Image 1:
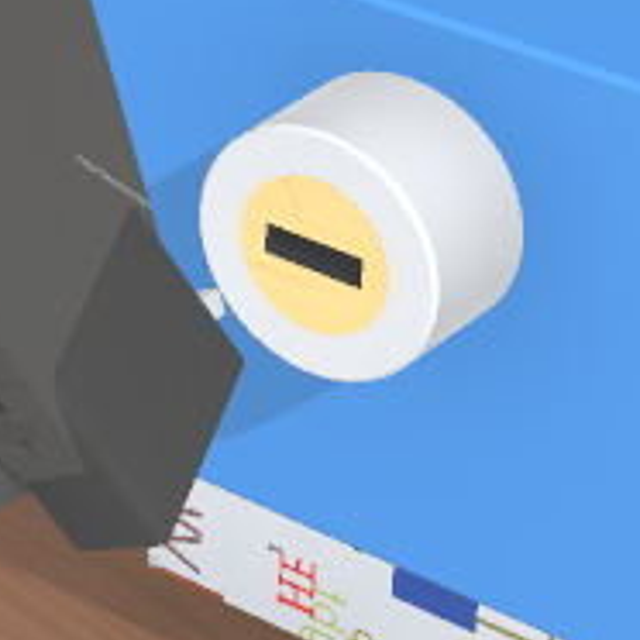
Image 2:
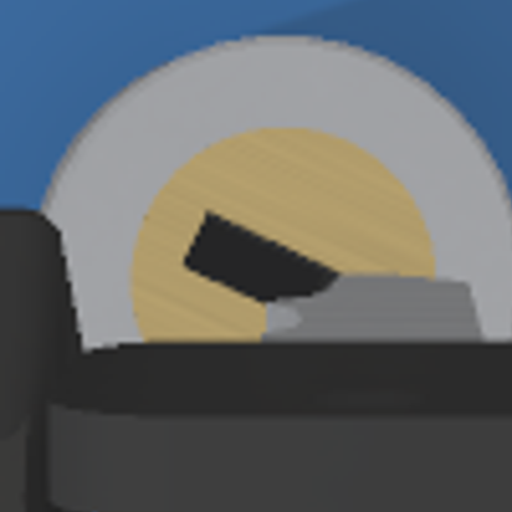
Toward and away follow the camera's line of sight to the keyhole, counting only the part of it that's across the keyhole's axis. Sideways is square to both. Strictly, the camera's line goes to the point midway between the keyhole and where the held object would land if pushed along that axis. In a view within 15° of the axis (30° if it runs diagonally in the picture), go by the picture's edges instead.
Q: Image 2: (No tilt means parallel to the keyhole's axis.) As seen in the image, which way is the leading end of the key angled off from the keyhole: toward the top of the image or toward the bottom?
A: top
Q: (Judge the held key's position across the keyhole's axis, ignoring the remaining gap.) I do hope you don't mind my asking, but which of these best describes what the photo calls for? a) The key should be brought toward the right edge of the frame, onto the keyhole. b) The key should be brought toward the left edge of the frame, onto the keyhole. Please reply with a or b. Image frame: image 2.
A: b
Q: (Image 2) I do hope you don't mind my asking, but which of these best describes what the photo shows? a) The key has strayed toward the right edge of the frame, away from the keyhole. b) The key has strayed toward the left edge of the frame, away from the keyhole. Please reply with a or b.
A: a
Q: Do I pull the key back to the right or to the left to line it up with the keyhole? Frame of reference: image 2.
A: left
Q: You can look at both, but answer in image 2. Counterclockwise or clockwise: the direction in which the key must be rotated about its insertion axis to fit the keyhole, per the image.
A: clockwise
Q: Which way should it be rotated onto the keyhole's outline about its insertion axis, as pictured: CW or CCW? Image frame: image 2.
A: CW
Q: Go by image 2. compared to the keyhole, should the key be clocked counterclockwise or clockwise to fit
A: clockwise
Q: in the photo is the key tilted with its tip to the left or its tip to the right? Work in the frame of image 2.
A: right
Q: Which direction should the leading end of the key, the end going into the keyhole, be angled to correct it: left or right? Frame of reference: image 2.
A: left
